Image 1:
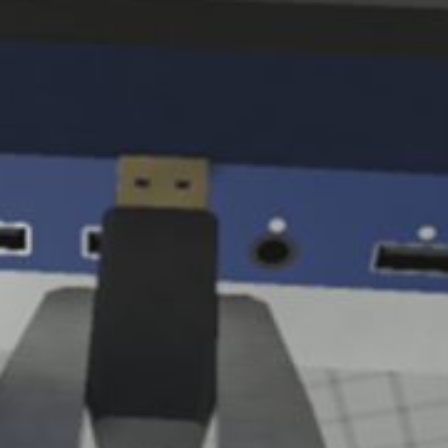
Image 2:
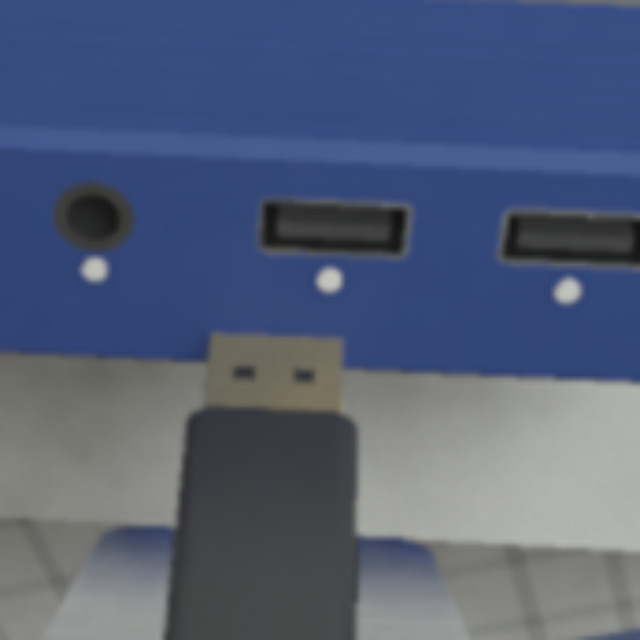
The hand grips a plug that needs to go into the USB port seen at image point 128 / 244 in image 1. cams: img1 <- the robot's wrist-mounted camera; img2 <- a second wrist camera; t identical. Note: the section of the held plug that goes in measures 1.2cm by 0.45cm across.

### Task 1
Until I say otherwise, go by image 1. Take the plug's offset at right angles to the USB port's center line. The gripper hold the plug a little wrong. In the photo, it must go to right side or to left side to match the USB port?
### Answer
Left side
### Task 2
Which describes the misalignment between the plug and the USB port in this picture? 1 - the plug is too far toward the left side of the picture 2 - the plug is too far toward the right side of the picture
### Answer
2
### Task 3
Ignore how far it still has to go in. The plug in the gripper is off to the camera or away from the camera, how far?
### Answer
To the camera, 14 mm.
